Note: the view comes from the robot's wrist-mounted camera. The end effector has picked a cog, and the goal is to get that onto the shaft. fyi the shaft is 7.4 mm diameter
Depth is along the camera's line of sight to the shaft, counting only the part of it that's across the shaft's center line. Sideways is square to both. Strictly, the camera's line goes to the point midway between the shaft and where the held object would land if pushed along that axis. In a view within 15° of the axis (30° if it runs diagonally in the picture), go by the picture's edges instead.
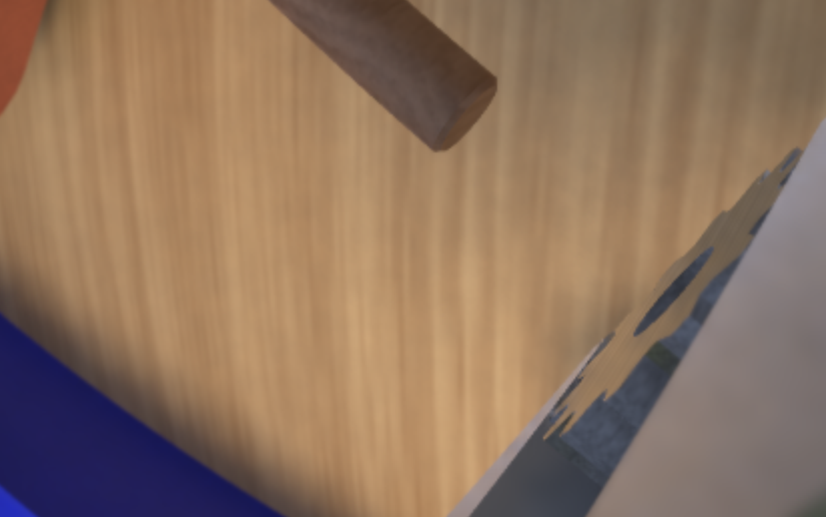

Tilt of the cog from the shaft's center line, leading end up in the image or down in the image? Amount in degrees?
3° up
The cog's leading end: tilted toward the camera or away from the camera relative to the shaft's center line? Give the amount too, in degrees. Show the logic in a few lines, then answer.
Leading end at (673, 291)
10 mm back along its center line: (786, 385)
If it were straight, that would be at (793, 380)
The difference has a component of 1.5 px away from the camera
At about 3.01 px/mm, that's 1.5 / 3.01 = 0.5 mm
Its tail end leans asin(0.5 / 10) = 3° that way, so its leading end points toward the camera
Final answer: 3° toward
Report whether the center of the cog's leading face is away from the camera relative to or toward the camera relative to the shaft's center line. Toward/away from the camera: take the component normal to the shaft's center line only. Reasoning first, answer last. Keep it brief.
Leading end at (673, 291), shaft at (469, 118)
Gap along the axis ≈ 19.2 mm
Pushed straight on, it lands at (449, 108)
Its miss has a component of 22.1 px toward the camera
Scale that way ≈ 2.71 px/mm
Offset = 22.1 / 2.71 = 8.2 mm
Final answer: toward
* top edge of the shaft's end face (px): (496, 86)
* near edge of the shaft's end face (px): (463, 113)
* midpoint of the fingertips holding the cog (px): (732, 248)
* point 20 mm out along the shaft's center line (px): (679, 288)
